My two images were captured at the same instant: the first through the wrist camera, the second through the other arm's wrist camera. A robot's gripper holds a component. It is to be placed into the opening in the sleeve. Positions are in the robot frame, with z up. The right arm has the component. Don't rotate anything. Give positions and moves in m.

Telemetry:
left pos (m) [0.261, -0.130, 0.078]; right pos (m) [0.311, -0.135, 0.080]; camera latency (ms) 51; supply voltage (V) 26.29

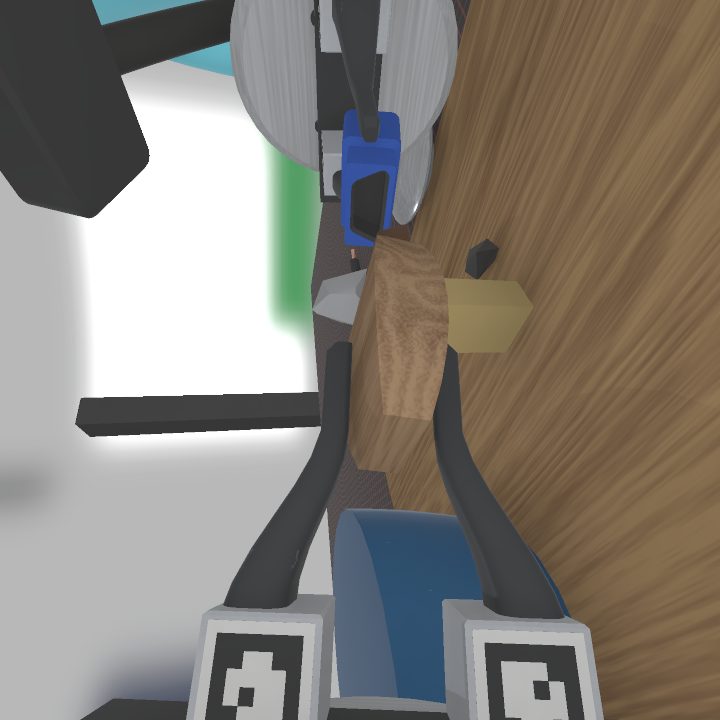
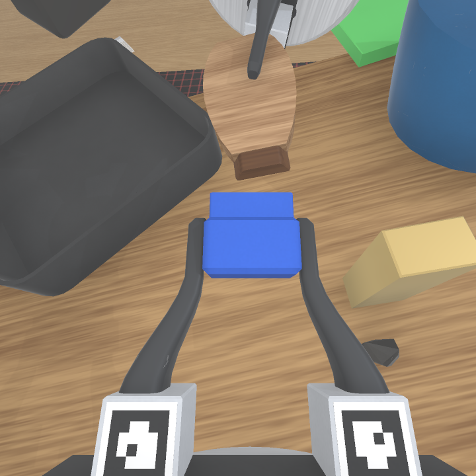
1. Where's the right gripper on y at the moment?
-0.135 m

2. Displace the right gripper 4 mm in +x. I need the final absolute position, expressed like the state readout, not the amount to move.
[0.315, -0.135, 0.080]
